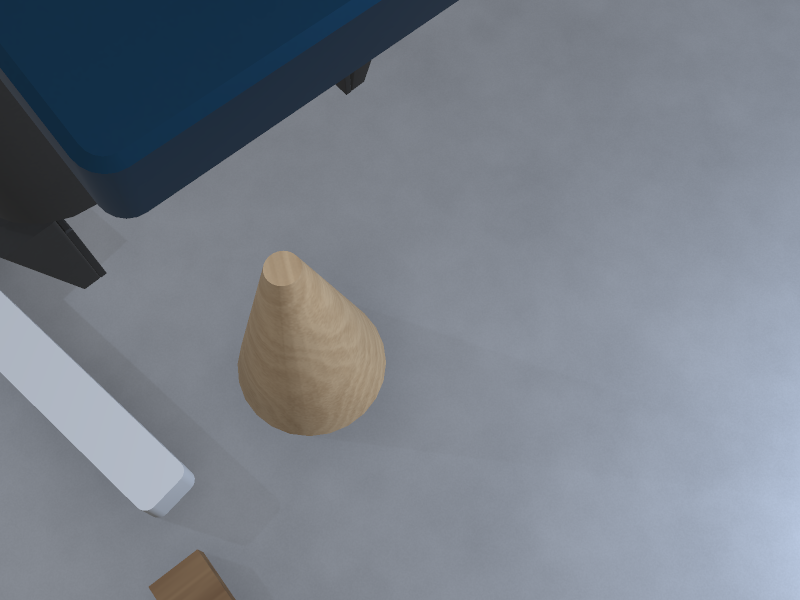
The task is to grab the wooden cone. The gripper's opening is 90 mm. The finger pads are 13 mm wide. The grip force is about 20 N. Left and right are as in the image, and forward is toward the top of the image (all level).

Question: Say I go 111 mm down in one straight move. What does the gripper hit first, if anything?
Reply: The wooden cone
